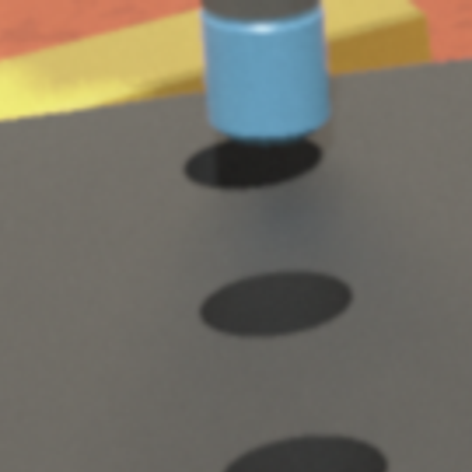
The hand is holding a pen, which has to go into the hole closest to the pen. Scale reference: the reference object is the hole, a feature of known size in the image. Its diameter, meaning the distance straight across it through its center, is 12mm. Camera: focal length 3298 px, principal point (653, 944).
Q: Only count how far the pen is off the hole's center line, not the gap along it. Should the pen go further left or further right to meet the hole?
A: left
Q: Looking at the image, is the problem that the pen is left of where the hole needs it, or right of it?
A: It's right of it.
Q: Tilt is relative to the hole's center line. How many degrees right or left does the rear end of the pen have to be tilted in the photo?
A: 4° left.
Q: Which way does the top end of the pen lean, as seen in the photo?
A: Right
